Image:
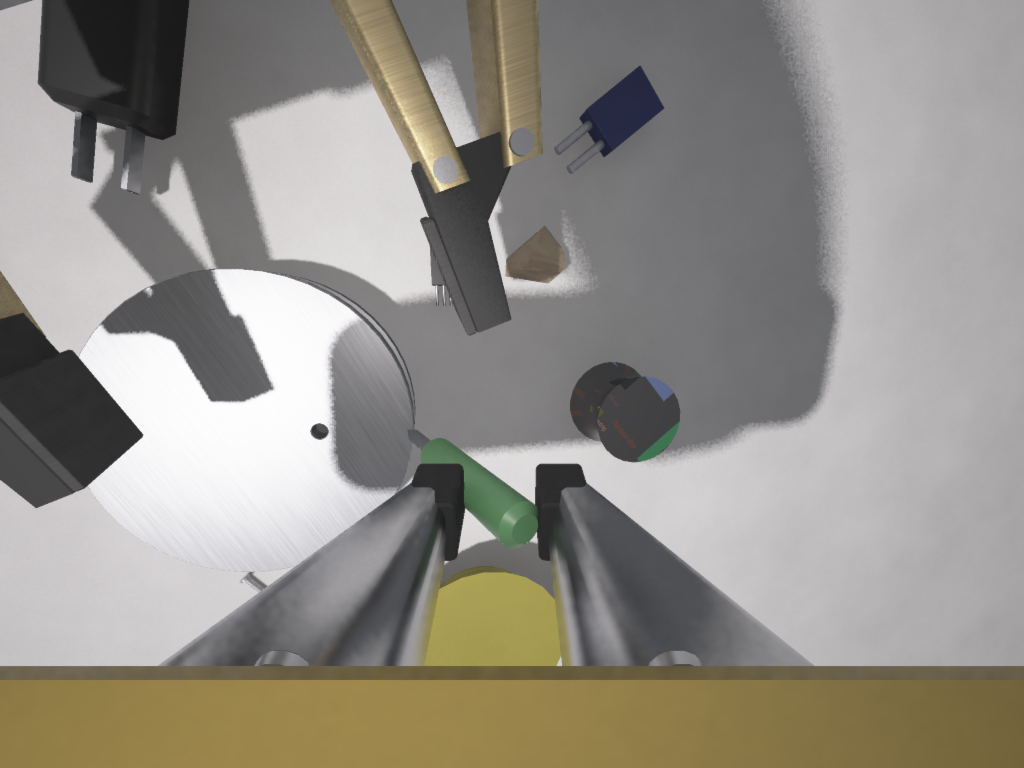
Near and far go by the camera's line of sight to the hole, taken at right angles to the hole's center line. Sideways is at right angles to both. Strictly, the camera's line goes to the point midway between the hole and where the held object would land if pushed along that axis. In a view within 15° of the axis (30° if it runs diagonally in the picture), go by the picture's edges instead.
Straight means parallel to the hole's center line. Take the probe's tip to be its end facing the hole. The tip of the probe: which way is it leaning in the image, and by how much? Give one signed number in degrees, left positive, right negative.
19°

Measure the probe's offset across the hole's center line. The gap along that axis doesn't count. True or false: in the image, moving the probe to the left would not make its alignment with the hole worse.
True

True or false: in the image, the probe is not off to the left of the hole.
True

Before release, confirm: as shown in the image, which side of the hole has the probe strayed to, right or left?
Right
